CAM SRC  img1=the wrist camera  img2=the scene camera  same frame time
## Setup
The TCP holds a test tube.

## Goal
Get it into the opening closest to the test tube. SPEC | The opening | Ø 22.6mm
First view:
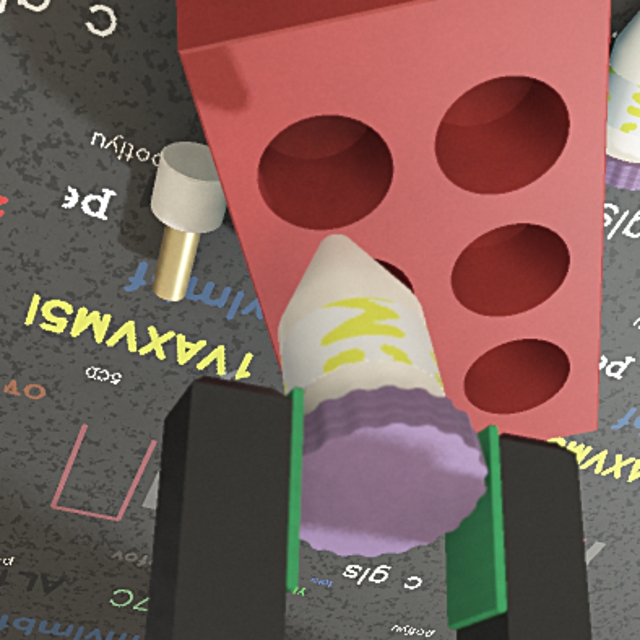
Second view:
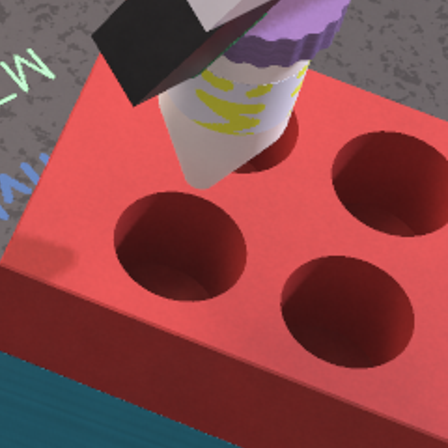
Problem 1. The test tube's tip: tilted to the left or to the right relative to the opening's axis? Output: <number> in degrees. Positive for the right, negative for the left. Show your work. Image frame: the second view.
Tip at (200, 176)
30 mm back along its center line: (239, 53)
If it were straight, that would be at (242, 55)
The difference has a component of 3.7 px to the left
At about 6.68 px/mm, that's 3.7 / 6.68 = 0.6 mm
Its back end leans asin(0.6 / 30) = 1° that way, so its tip points to the right
So: 1
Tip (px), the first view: (335, 247)
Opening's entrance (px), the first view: (325, 175)
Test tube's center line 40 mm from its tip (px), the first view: (374, 447)
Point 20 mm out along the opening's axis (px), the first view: (340, 253)
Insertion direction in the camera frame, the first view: [-0.14, -0.74, 0.65]
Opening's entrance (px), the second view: (180, 245)
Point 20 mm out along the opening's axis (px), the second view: (206, 173)
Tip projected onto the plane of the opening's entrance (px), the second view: (175, 246)
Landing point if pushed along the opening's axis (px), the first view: (322, 172)
